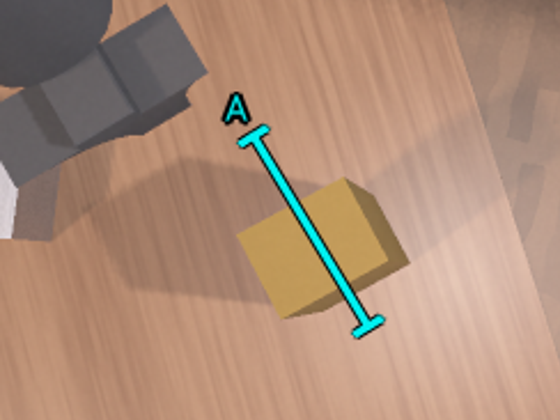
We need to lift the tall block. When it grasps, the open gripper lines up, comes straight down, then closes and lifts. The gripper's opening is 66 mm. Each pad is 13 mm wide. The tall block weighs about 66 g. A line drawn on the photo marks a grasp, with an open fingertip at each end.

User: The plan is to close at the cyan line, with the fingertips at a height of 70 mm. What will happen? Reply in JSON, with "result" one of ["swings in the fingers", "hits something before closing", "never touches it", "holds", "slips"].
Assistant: {"result": "holds"}
